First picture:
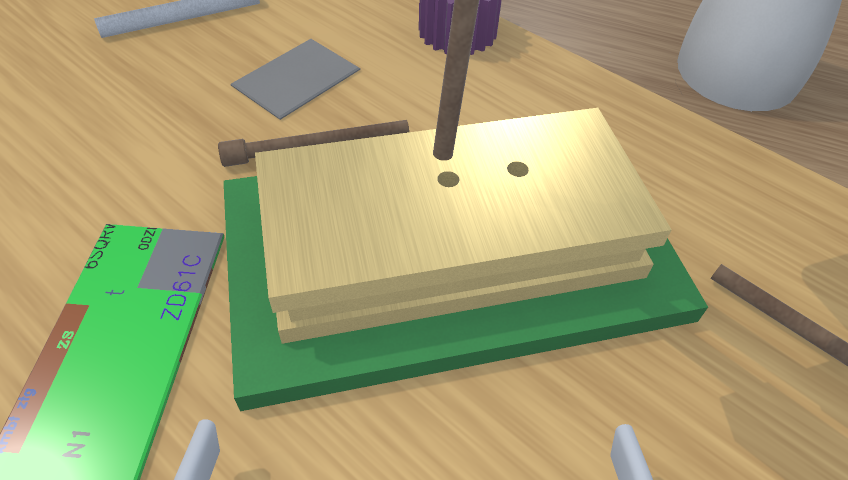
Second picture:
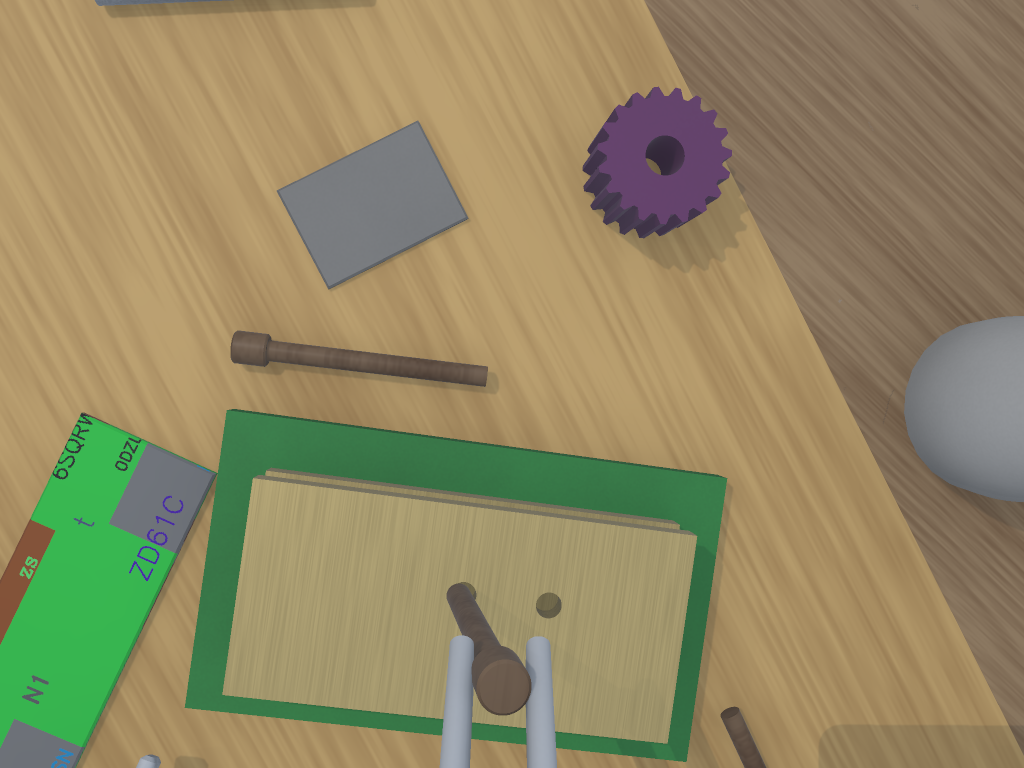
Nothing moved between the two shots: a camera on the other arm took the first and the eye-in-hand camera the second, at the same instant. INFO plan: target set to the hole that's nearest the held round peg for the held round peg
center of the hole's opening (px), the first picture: (448, 179)
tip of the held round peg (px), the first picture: (442, 154)
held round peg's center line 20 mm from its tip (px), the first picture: (452, 93)
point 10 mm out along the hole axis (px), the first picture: (450, 153)
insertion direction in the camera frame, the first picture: [-0.03, 0.62, 0.78]
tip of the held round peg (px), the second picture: (458, 595)
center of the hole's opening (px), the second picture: (463, 595)
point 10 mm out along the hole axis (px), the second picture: (464, 606)
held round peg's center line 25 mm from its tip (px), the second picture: (471, 622)
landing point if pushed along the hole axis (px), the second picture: (457, 586)
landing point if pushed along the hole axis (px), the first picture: (441, 175)
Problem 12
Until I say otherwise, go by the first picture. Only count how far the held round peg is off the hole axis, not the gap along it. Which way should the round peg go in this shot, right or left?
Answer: It should go right.
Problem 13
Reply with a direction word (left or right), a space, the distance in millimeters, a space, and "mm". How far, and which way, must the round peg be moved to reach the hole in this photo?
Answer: right 2.1 mm
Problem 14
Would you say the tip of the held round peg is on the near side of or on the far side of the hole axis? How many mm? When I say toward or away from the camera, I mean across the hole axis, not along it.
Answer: 1.3 mm to the far side
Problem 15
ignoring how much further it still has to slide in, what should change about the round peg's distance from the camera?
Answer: make it closer
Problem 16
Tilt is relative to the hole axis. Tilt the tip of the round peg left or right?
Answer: Right
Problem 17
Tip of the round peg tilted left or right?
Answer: Left
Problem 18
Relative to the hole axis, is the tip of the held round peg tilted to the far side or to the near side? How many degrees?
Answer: 4° to the near side
